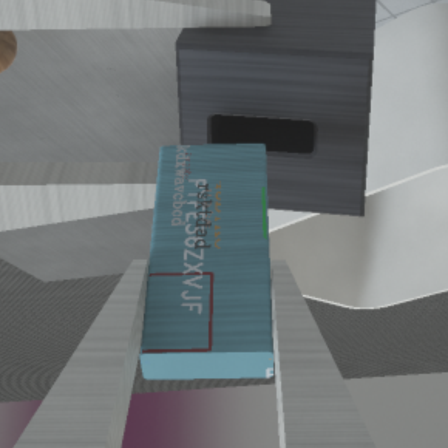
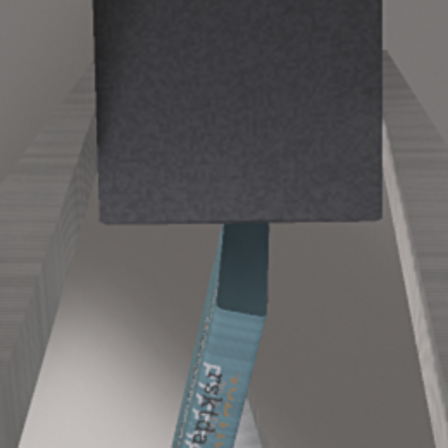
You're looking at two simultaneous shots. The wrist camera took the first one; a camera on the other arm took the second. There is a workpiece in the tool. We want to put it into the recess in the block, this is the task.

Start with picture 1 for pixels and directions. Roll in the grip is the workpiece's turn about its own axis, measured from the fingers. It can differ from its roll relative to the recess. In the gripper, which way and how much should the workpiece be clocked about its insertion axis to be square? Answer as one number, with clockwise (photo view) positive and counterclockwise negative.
2°

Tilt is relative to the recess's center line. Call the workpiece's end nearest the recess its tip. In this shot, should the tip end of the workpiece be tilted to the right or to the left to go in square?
It should be tilted to the right.

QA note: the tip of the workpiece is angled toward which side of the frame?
Left

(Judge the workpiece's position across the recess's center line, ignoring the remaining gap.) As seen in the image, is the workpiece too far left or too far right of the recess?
Too far left

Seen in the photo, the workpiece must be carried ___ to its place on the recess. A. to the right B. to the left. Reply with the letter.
A

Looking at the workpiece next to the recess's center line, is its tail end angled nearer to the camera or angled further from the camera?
further

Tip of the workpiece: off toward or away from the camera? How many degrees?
Toward, 10°

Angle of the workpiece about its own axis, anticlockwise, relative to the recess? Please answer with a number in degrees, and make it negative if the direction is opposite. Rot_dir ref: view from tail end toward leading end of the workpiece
0

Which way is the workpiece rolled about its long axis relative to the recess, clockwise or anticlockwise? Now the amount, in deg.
0 degrees
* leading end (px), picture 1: x=213, y=157
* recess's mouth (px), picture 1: x=261, y=136
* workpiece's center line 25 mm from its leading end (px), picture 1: x=210, y=244
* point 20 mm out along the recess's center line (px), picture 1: x=249, y=183
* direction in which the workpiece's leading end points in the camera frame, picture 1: [0.00, -0.63, 0.78]
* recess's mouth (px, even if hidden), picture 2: x=241, y=169
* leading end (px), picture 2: x=244, y=261
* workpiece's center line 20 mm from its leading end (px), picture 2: x=221, y=358
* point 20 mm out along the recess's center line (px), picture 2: x=243, y=276
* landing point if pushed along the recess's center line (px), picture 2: x=243, y=194
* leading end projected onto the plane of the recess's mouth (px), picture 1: x=222, y=131

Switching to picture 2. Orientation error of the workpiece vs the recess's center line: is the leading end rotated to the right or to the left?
right

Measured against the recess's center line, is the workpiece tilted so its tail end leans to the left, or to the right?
left

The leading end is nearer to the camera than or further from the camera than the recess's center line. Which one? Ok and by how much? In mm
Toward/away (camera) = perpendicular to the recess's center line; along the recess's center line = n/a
9.5 mm nearer

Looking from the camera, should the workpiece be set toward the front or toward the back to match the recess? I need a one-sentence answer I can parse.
It should be set toward the back.
